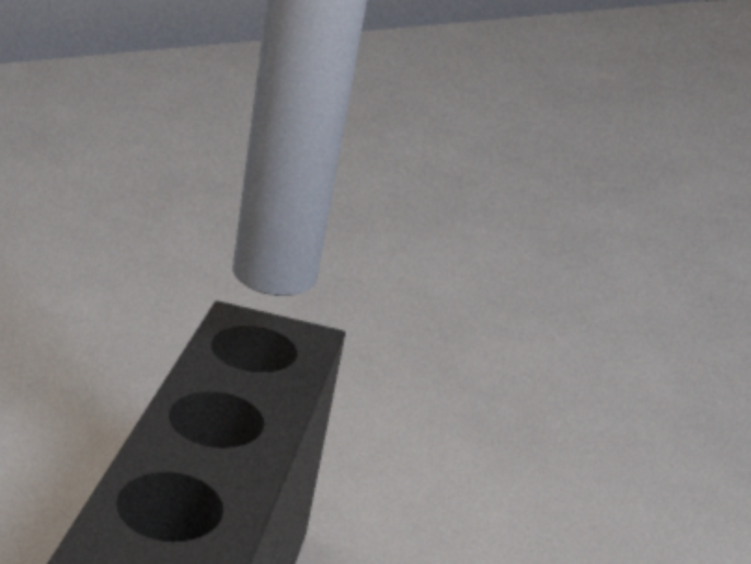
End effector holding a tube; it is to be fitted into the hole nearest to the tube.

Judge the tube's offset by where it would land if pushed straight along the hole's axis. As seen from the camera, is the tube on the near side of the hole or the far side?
far

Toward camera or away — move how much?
4 mm toward the camera.

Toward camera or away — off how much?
4 mm away from the camera.

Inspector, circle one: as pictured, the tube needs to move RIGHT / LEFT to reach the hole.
Left

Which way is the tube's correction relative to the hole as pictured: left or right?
Left

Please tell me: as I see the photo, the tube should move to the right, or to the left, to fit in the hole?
To the left
